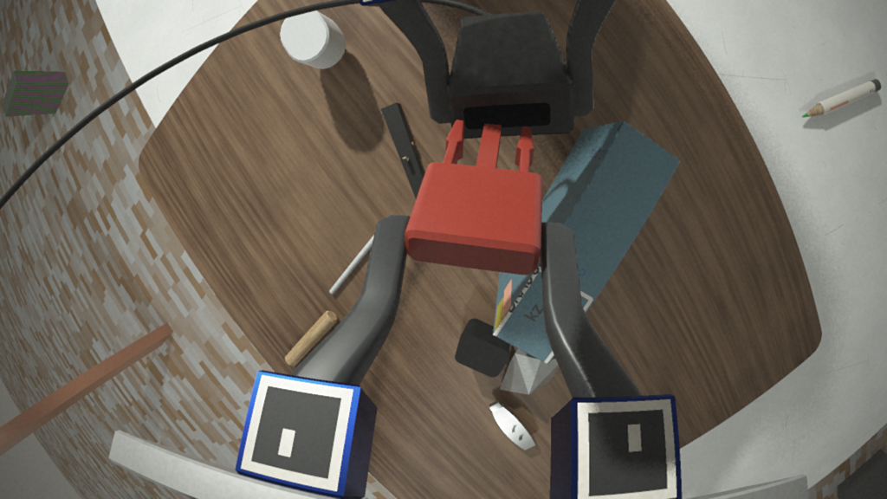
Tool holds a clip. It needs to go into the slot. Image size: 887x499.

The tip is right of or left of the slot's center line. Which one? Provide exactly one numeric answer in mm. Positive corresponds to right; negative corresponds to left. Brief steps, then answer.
Tip at (492, 132), slot at (507, 116)
Gap along the axis ≈ 3.2 mm
Pushed straight in, it lands at (492, 126)
Its miss has a component of 15.0 px left
Scale that way ≈ 3.95 px/mm
Offset = 15.0 / 3.95 = 3.8 mm
So: -3.8

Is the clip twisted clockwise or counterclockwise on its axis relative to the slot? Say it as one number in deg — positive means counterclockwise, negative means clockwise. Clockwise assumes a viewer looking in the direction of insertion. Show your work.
Across its tip, its midline runs from (455, 129) to (529, 137)
Matched to the slot, that would run from (456, 133) to (530, 132)
So it's rolled about 8° clockwise
So: -8

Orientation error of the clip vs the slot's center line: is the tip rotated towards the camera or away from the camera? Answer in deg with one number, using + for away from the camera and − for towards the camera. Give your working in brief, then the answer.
Tip at (492, 132)
30 mm back along its center line: (477, 218)
If it were straight, that would be at (491, 218)
The difference has a component of 0.8 px away from the camera
At about 3.59 px/mm, that's 0.8 / 3.59 = 0.2 mm
Its tail end leans asin(0.2 / 30) = 0° that way
So: 0

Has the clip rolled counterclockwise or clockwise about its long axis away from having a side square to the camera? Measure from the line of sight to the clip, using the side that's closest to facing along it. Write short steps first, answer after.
Across its tip, its midline runs from (455, 129) to (529, 137)
Square to the camera, that would run from (455, 126) to (529, 139)
So it's rolled about 5° counterclockwise
So: Counterclockwise

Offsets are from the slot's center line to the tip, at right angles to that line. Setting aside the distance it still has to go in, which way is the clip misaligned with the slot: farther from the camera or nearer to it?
Farther

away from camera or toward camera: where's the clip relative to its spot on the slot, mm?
away from camera, 3.0 mm

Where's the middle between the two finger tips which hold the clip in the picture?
(475, 223)

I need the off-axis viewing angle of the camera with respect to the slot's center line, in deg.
31 degrees

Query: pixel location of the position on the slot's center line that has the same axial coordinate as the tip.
(507, 122)
